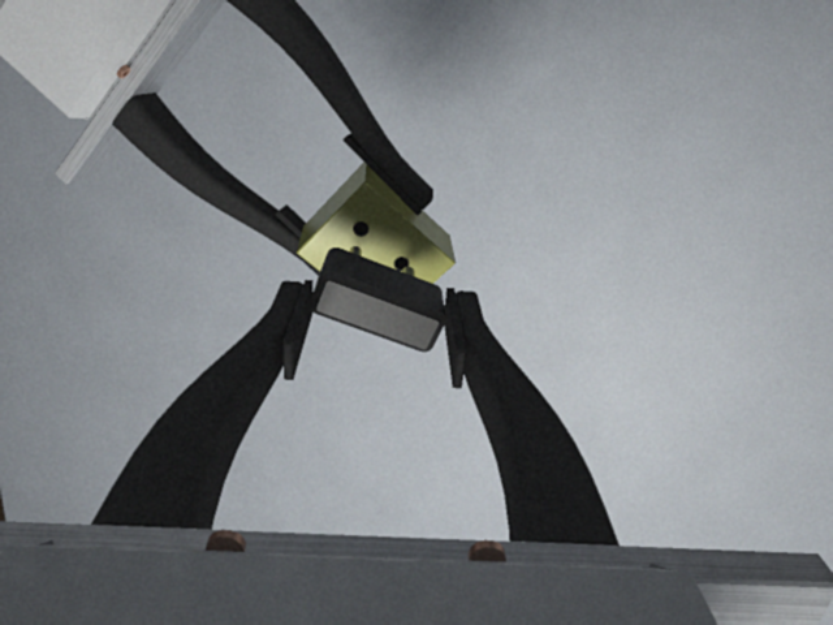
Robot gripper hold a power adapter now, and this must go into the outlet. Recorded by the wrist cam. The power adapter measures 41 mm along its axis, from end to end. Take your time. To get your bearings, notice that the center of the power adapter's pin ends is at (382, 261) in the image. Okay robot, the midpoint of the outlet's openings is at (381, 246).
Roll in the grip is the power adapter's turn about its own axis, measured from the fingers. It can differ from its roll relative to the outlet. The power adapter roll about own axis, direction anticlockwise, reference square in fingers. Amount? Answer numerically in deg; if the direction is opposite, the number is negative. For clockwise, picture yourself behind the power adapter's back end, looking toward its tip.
-18.9
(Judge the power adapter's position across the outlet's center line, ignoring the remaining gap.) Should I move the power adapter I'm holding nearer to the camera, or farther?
I should move it nearer.
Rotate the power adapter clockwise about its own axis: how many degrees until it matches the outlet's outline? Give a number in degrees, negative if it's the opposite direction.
21.4
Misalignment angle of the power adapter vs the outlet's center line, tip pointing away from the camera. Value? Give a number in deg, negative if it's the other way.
4.7
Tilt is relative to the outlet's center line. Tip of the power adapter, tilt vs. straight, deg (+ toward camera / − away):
-4.7°
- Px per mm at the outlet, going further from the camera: 2.7
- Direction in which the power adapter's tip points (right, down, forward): [-0.01, -0.45, 0.89]
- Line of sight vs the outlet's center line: 24.9°
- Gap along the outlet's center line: 7.6 mm
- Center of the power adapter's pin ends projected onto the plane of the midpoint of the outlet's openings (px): (382, 252)
